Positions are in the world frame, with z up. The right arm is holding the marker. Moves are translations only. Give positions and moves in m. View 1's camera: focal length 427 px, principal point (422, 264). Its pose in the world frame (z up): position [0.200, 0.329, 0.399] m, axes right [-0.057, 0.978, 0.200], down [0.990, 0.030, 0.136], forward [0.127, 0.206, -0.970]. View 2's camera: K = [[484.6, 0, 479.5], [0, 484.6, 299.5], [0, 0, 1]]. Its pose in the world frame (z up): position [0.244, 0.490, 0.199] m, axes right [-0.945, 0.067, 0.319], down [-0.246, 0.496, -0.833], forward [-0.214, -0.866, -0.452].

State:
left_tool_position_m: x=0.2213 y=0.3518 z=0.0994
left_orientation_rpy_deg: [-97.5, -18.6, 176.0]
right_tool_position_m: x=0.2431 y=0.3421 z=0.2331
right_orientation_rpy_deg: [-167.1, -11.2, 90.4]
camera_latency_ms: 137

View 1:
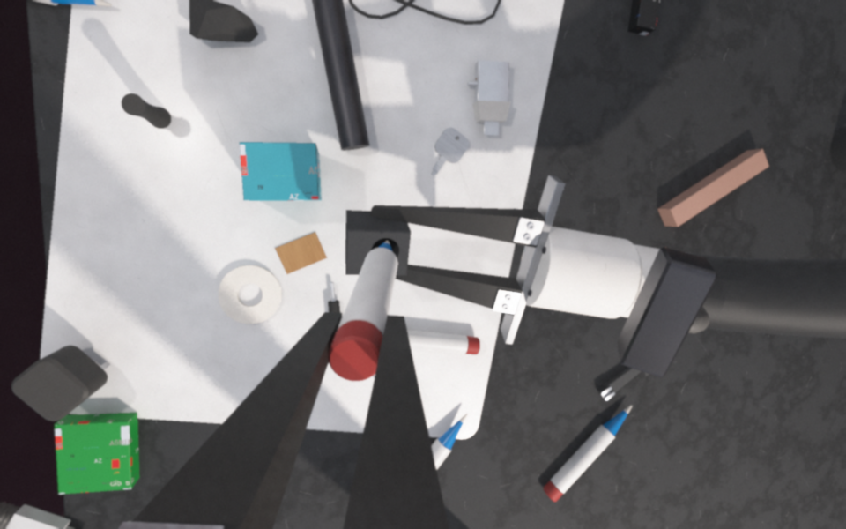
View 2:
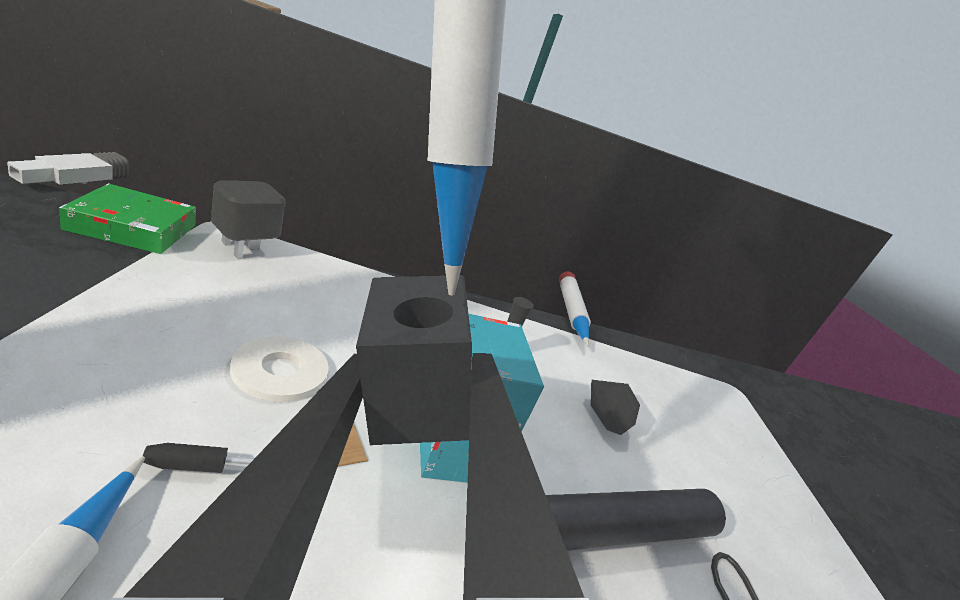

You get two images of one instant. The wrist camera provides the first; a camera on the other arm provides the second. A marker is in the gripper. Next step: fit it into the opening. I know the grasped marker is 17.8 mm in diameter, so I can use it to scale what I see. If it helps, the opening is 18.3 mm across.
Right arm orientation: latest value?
[-167.1, -11.2, 90.4]
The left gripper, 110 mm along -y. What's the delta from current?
x=0.0000 y=-0.1100 z=0.0000
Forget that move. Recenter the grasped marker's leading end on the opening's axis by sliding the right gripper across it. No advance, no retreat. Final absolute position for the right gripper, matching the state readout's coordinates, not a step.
x=0.2513 y=0.3422 z=0.2304
